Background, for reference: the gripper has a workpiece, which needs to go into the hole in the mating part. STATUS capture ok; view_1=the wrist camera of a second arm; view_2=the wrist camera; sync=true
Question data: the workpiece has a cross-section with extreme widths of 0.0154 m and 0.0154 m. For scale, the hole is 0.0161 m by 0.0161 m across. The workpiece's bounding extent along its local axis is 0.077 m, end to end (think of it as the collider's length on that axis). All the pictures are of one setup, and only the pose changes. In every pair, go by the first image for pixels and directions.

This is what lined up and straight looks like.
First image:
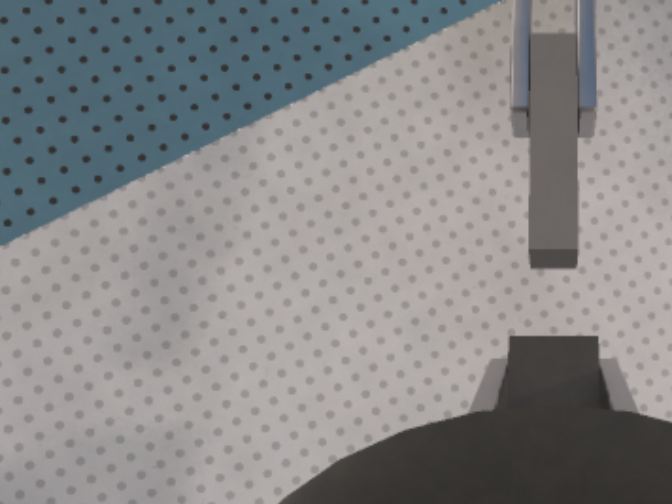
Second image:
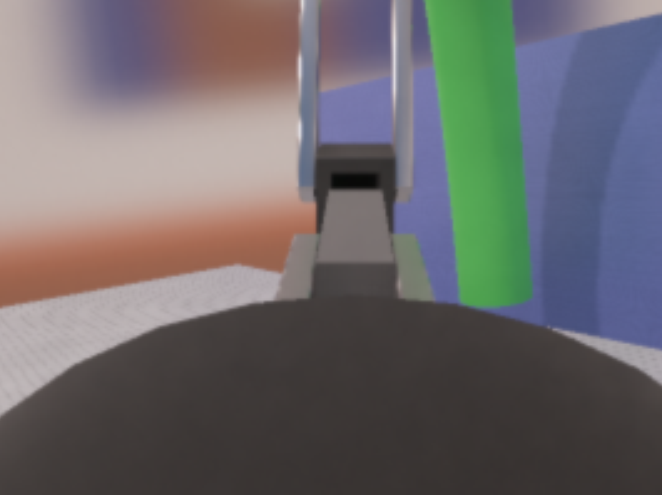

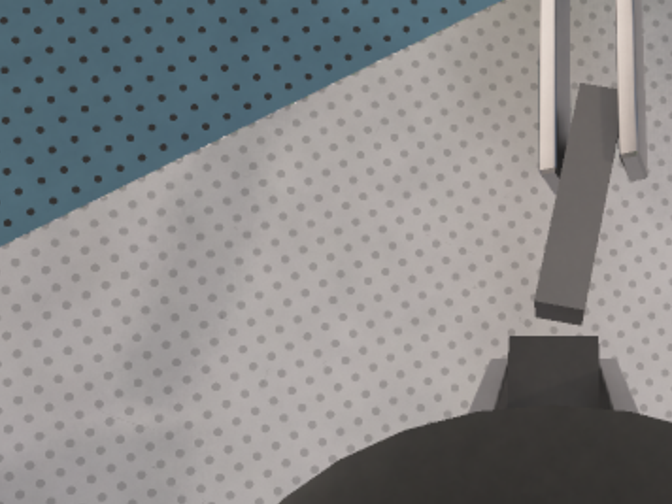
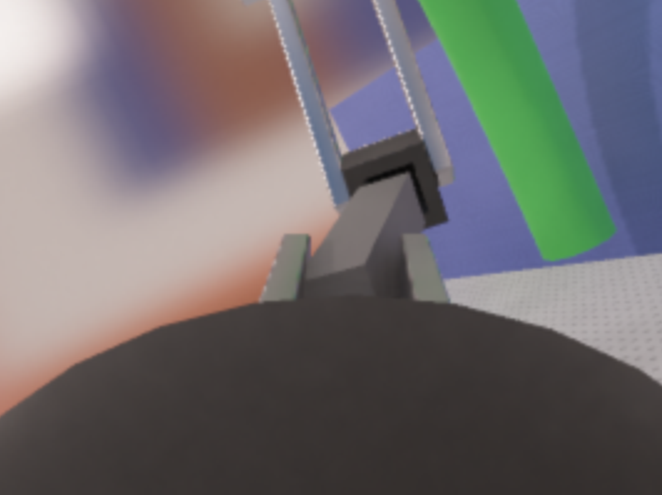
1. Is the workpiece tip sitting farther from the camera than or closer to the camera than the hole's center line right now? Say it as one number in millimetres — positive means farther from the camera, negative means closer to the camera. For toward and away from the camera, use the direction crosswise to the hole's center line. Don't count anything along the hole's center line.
0.0
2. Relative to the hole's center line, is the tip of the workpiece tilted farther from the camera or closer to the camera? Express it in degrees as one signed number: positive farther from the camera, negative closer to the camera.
-0.9
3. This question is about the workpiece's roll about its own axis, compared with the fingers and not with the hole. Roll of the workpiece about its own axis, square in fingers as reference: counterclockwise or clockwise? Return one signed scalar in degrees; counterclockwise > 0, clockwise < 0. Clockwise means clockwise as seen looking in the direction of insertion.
19.8
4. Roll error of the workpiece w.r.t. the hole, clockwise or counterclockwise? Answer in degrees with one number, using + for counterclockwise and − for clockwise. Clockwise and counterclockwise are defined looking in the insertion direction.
-0.2
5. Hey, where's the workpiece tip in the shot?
(558, 313)
